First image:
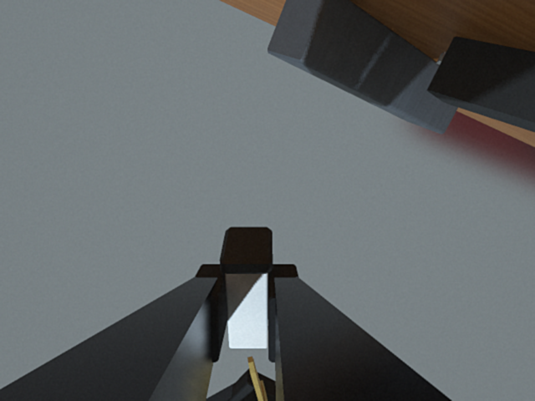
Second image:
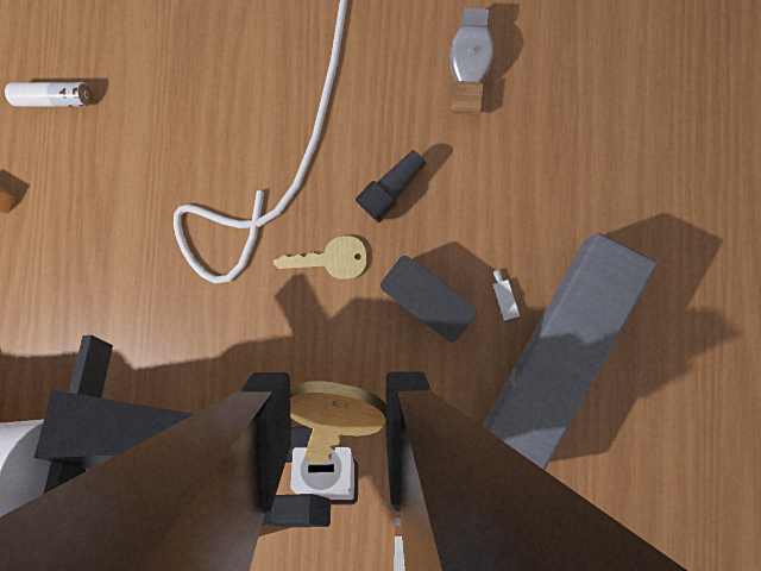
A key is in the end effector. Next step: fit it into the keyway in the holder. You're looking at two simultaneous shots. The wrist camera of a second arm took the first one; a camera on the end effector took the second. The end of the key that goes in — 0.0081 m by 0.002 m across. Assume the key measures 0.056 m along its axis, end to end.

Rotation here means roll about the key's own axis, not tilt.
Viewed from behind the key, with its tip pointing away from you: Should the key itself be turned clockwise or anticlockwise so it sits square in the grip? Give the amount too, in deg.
Anticlockwise, 9°

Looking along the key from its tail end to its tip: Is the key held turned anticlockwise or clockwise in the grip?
Clockwise
